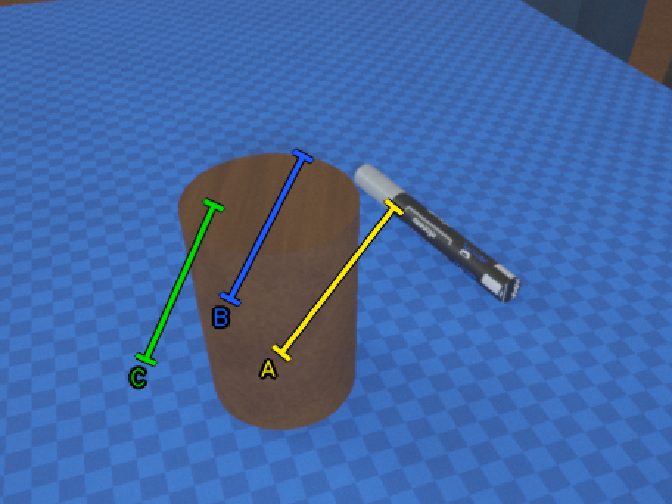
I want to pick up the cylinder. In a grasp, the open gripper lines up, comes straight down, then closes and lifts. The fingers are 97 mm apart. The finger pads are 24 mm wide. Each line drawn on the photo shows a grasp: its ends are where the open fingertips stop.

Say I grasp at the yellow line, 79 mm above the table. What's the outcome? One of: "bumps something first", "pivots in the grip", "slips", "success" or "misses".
slips
